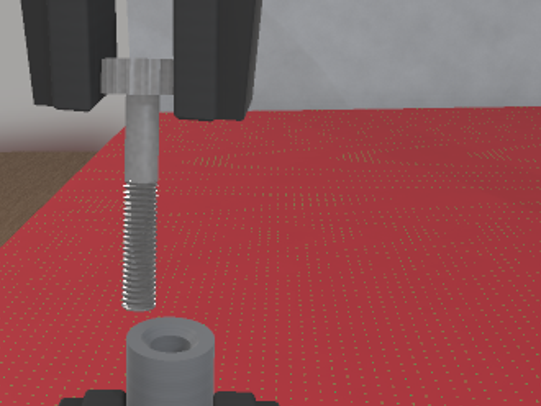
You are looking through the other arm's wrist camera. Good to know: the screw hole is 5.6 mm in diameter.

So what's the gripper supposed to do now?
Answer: Tilt the held bolt's tail end 8.0 degrees toward the camera, pivoting on its leading end. Move the held bolt 0.0045 m right and 0.0052 m toward the camera. Then guide it straight in.

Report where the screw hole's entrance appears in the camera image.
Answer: [170, 337]

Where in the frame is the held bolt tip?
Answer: [138, 306]

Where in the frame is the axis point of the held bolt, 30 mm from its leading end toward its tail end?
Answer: [142, 96]

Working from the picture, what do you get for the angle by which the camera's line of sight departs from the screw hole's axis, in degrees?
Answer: 62.3 degrees

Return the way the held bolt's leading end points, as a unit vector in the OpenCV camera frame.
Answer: [-0.02, 1.00, -0.02]

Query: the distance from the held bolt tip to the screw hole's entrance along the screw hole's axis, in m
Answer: 0.0019 m

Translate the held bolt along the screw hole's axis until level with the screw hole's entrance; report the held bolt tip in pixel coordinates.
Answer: [138, 319]
